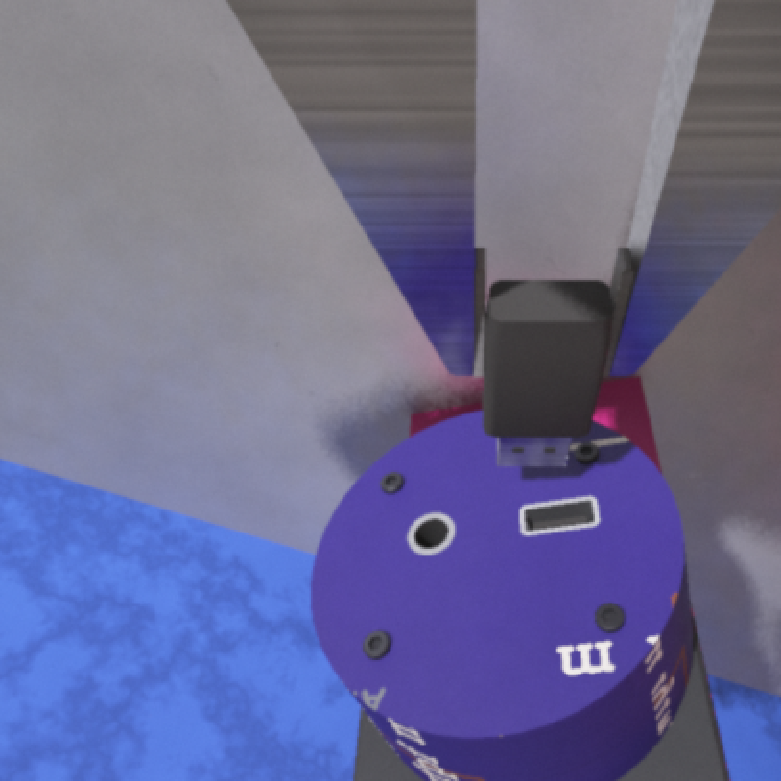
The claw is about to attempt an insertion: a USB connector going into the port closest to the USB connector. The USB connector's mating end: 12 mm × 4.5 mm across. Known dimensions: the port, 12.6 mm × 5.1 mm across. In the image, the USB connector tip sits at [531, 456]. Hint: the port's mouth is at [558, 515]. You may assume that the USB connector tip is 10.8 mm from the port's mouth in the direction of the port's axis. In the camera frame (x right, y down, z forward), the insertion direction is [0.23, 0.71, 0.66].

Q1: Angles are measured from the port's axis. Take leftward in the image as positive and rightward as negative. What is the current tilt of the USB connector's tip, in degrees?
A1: 12°

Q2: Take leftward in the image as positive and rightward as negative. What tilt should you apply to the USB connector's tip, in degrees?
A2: -12°

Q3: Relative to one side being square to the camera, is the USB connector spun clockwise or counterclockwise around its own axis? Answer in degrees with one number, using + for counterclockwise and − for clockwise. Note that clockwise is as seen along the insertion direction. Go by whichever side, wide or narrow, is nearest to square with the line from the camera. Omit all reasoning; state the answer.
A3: 9

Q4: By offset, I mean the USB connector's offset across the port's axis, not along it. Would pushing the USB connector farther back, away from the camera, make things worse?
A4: Yes

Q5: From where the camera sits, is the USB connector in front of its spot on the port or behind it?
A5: behind

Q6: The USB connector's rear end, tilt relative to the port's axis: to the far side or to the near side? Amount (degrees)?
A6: near side, 12 deg

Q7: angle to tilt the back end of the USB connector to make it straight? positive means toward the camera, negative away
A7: -12°

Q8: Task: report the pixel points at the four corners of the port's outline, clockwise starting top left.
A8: [523, 509], [592, 499], [595, 522], [524, 532]

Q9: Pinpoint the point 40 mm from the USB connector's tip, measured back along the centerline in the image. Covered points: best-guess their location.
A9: [550, 305]

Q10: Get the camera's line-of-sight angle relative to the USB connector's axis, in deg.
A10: 31 deg

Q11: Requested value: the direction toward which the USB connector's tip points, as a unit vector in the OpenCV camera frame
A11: [0.00, 0.60, 0.80]

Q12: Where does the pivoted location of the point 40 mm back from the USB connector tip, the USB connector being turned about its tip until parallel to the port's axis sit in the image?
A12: [480, 276]

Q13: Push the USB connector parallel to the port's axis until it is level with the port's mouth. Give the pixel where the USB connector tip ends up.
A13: [541, 493]

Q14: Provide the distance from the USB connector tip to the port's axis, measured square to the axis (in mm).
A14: 6 mm

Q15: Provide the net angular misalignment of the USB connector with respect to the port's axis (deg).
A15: 17 deg
